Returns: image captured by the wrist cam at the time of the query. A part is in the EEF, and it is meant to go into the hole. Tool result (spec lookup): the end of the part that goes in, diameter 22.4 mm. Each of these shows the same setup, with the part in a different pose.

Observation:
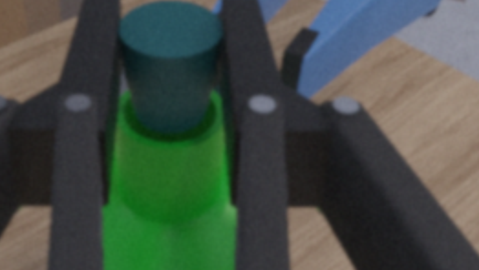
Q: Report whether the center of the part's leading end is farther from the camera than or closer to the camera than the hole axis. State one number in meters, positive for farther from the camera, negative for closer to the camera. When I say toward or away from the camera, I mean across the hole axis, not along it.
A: 0.0000

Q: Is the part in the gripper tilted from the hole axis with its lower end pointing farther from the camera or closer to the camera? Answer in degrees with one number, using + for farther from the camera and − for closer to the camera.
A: 0

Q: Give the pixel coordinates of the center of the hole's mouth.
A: (170, 110)

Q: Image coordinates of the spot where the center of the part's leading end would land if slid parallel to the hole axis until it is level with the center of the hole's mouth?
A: (170, 110)

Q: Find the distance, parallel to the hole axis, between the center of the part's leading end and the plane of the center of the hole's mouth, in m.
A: 0.0005 m

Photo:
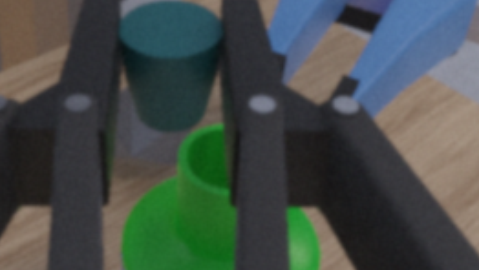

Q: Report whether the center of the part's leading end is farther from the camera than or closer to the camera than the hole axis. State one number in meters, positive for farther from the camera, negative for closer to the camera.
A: -0.0057

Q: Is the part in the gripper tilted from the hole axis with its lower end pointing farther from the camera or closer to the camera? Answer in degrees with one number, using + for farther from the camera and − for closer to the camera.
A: 0

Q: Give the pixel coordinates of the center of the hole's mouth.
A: (229, 158)

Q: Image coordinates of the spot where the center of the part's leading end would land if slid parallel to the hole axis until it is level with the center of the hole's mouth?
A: (168, 168)

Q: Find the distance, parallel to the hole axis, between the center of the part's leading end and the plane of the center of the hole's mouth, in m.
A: 0.0201 m

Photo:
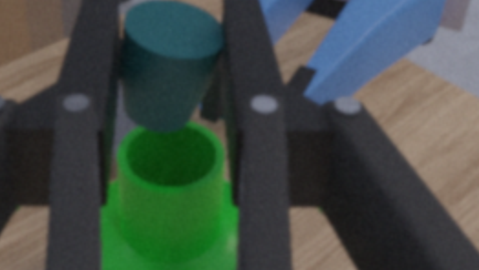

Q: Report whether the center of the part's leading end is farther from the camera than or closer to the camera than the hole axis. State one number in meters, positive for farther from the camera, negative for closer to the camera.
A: 0.0021

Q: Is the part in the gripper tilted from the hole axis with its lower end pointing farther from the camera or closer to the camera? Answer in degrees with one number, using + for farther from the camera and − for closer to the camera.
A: 0

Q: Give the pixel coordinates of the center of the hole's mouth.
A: (171, 153)

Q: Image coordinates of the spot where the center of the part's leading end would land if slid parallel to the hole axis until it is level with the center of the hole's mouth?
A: (157, 148)

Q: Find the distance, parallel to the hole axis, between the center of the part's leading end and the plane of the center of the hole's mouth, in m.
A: 0.0132 m

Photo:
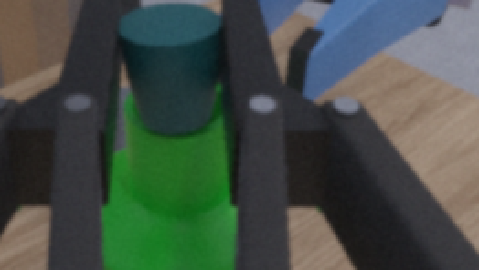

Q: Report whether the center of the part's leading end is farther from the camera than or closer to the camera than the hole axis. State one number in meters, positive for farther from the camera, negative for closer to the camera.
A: -0.0068

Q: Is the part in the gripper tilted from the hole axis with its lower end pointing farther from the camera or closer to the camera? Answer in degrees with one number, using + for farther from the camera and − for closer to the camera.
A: -5

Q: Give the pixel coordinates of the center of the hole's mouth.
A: (178, 104)

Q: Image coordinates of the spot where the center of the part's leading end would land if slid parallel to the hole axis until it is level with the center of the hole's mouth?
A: (176, 120)

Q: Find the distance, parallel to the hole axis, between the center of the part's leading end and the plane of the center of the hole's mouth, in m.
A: 0.0018 m

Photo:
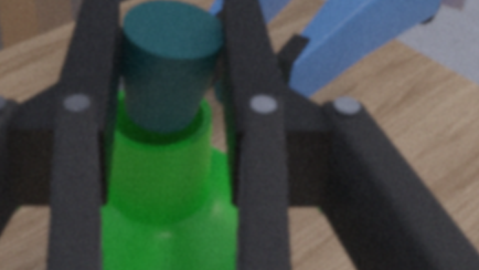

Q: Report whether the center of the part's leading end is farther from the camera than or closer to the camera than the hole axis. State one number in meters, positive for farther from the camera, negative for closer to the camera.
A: -0.0020

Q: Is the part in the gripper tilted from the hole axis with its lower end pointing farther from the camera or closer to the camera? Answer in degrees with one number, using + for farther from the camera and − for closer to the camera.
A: 0

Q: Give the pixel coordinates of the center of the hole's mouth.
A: (158, 114)

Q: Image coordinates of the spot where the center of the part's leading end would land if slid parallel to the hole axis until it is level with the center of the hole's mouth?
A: (159, 119)

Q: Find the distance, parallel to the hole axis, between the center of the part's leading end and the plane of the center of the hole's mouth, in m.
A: 0.0037 m

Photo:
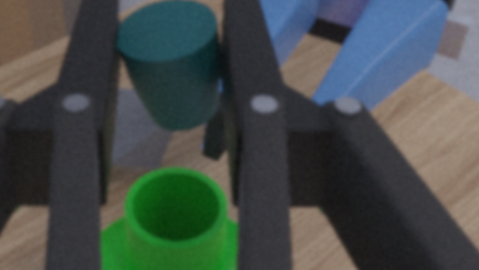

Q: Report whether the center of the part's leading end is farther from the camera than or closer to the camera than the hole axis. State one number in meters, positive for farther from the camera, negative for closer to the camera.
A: 0.0060

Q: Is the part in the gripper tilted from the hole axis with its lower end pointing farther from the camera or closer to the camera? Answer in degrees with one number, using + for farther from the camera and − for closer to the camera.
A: 0

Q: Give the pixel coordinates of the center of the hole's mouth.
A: (176, 205)

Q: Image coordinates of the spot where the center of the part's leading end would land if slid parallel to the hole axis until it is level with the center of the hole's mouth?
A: (181, 188)

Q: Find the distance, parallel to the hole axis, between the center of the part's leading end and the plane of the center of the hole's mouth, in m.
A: 0.0297 m

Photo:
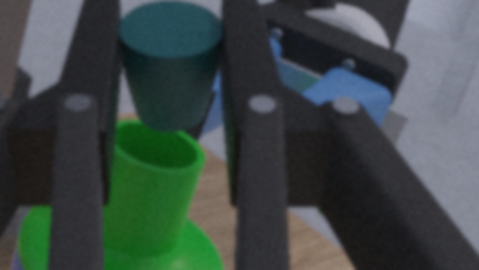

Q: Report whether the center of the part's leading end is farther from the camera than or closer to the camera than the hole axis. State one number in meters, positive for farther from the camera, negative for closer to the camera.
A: -0.0085

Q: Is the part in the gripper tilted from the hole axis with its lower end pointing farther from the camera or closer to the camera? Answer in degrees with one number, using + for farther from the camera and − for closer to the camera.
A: 17

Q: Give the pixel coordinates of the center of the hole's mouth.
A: (155, 144)

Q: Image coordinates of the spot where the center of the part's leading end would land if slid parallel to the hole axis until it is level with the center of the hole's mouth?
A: (154, 160)

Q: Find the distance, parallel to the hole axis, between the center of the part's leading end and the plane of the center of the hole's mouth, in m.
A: 0.0146 m

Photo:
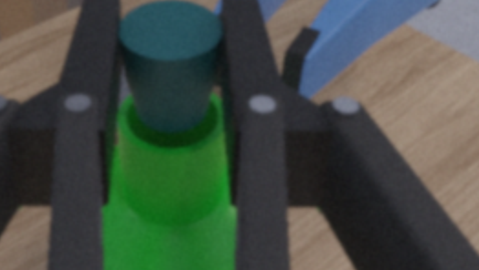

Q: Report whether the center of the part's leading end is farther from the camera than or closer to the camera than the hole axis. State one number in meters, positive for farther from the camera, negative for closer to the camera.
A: 0.0000

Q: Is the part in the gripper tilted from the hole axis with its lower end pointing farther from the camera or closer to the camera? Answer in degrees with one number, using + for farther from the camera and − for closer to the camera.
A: 0

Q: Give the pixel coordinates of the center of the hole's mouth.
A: (172, 115)

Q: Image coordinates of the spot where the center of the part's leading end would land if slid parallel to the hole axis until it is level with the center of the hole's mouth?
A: (171, 115)

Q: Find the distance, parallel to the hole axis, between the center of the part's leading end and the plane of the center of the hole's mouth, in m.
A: 0.0025 m
